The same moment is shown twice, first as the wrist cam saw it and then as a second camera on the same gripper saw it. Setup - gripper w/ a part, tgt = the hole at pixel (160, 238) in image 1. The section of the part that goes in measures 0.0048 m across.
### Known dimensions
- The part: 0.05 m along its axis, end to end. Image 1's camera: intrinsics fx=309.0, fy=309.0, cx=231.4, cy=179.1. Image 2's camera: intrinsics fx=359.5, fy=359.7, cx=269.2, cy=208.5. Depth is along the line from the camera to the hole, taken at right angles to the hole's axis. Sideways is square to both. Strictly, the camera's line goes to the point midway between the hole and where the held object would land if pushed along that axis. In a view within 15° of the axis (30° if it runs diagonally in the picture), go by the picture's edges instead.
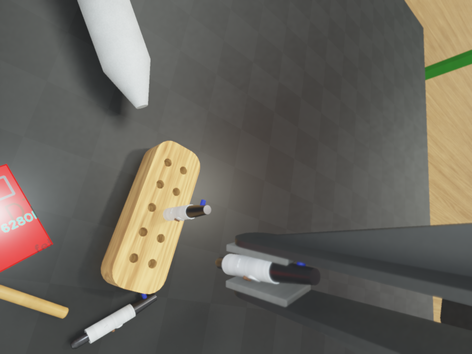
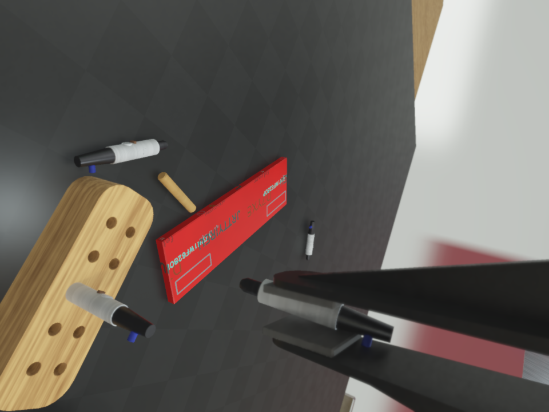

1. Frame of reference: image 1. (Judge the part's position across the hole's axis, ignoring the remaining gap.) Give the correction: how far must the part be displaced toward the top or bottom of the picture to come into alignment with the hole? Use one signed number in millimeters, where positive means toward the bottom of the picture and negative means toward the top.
-10.0 mm
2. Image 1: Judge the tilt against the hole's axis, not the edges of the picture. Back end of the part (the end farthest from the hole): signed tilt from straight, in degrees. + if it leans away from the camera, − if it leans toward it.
-3°
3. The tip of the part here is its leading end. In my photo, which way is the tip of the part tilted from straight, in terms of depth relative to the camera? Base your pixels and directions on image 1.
Away from the camera
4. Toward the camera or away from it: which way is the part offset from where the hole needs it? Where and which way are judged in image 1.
Toward
